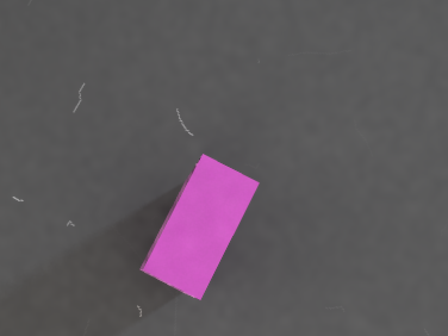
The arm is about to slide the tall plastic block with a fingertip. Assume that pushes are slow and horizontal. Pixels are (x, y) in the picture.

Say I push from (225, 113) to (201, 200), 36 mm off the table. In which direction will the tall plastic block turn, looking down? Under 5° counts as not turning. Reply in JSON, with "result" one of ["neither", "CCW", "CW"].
{"result": "neither"}
